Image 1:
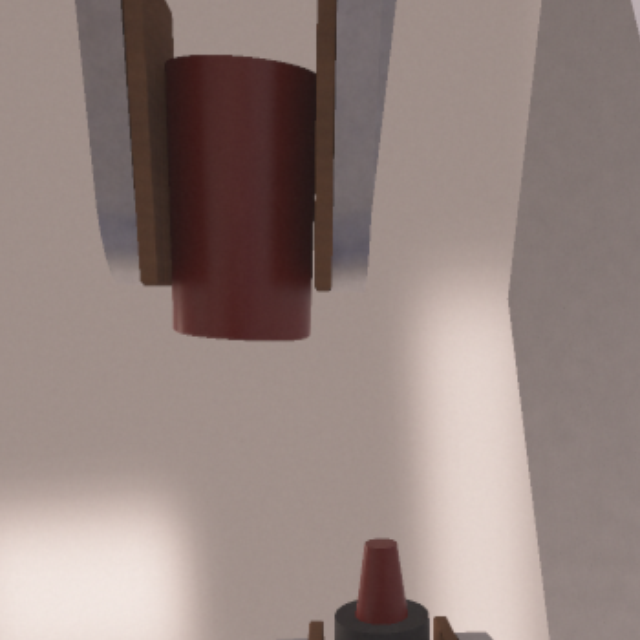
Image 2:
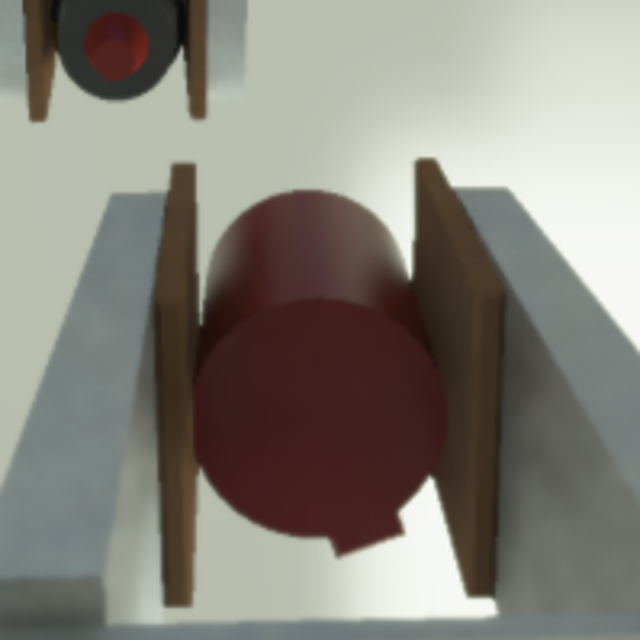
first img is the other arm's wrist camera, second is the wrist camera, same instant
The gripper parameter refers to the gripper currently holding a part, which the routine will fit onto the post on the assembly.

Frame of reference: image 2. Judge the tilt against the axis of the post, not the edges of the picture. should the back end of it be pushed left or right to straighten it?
right

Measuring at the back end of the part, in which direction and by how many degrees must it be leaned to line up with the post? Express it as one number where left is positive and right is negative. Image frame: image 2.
-4.7°

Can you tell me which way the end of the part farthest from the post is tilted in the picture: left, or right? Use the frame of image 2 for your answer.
Left

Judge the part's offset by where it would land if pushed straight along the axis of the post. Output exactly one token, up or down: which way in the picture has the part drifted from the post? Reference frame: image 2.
down

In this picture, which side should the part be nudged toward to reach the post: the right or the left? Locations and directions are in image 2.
It should be nudged toward the left.
